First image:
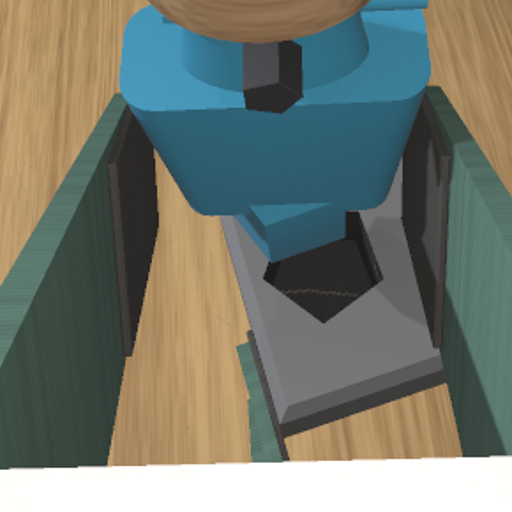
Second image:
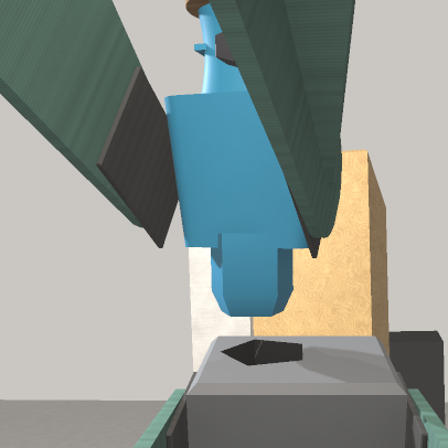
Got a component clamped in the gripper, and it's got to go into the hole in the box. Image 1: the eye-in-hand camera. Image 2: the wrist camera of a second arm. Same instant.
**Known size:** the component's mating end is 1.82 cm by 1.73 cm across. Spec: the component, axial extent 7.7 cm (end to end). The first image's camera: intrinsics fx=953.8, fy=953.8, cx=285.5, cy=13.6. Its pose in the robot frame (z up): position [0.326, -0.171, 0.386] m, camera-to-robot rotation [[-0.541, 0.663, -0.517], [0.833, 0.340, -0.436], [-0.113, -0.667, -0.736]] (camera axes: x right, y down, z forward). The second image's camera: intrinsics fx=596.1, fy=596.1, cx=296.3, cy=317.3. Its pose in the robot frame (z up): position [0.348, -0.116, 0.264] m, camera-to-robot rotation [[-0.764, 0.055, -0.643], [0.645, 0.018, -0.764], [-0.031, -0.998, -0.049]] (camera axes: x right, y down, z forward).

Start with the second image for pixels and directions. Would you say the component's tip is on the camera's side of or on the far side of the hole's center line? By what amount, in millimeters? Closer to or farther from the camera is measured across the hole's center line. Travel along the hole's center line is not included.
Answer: 5.8 mm to the far side

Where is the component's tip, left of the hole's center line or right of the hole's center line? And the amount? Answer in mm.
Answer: 2.7 mm left

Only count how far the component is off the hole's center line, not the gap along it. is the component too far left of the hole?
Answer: yes

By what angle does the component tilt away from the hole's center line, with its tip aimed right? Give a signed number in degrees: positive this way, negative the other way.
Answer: -0.3

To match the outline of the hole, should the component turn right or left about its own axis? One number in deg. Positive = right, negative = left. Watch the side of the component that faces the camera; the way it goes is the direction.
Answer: 16.1

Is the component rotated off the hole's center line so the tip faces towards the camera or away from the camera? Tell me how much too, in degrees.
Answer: 5.1° towards

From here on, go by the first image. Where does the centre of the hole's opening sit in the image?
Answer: (322, 259)

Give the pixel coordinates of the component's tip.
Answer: (292, 216)

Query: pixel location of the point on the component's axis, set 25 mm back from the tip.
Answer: (283, 135)

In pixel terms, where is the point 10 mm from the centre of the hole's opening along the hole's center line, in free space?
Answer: (323, 238)

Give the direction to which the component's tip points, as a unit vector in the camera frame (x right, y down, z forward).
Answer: [0.05, 0.59, 0.80]

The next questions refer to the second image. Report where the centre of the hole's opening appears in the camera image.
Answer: (265, 351)

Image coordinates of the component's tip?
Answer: (252, 312)

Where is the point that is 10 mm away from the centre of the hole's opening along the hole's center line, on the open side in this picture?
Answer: (264, 306)

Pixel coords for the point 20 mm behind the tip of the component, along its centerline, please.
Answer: (251, 220)

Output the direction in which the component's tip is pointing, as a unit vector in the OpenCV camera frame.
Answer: [0.00, 0.99, 0.16]

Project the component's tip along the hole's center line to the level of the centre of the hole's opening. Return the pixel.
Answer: (252, 343)

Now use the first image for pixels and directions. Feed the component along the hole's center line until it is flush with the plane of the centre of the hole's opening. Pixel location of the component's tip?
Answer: (292, 232)

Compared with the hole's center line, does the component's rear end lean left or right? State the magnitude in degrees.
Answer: 1.5° left

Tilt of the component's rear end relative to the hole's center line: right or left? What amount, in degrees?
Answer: 1.5° left
